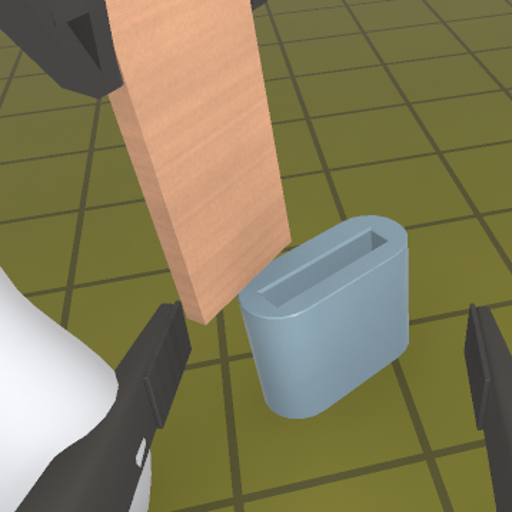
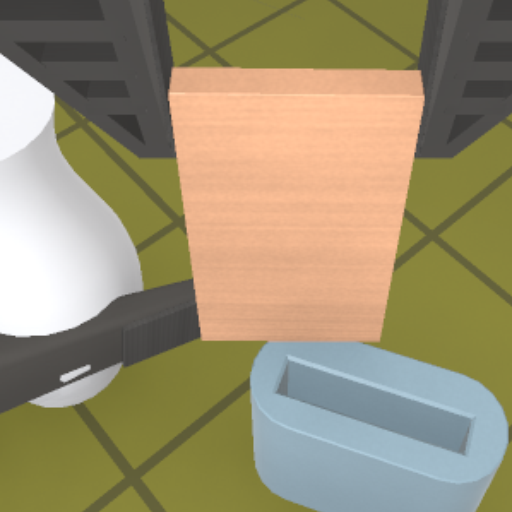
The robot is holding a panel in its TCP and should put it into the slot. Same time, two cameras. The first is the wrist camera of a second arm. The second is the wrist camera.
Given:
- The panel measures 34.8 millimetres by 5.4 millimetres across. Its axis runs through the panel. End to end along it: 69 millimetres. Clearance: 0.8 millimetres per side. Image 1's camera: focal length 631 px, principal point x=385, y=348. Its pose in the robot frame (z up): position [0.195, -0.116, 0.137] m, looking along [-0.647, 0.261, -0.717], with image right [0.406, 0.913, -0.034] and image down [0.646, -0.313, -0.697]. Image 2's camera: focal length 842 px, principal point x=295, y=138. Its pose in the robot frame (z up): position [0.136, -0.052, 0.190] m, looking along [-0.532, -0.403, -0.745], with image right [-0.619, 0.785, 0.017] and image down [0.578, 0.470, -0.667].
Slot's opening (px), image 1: x=327, y=264
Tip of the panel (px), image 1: x=242, y=277
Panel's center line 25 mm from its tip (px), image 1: x=219, y=187
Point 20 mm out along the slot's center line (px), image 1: x=318, y=195
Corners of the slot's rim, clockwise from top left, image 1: x=260, y=291, x=370, y=228, x=388, y=239, x=277, y=305
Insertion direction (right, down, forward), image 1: [0.03, 0.70, 0.72]
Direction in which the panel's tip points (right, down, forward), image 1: [0.03, 0.70, 0.72]
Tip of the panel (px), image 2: x=290, y=329
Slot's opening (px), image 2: x=373, y=403
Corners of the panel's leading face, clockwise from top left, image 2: x=203, y=316, x=377, y=318, x=379, y=342, x=201, y=341
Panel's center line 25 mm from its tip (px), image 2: x=292, y=258
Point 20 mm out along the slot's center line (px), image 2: x=383, y=353
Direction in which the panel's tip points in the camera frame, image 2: [-0.02, 0.67, 0.74]
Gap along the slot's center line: 2 mm
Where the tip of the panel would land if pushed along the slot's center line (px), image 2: x=290, y=334
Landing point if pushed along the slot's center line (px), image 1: x=244, y=284
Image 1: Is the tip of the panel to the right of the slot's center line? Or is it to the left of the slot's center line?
Left
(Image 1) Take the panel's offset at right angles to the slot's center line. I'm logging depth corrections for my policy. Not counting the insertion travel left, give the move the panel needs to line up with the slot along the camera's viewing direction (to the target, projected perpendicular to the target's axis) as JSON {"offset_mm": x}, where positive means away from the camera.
{"offset_mm": 3}
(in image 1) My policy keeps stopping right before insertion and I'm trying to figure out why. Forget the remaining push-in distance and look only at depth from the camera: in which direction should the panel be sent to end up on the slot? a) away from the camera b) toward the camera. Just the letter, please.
a
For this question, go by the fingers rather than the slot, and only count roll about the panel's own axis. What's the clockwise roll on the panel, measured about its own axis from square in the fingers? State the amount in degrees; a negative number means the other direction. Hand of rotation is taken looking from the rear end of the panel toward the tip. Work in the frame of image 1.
0.0
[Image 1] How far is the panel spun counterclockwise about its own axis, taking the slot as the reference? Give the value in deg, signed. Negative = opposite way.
+18.8
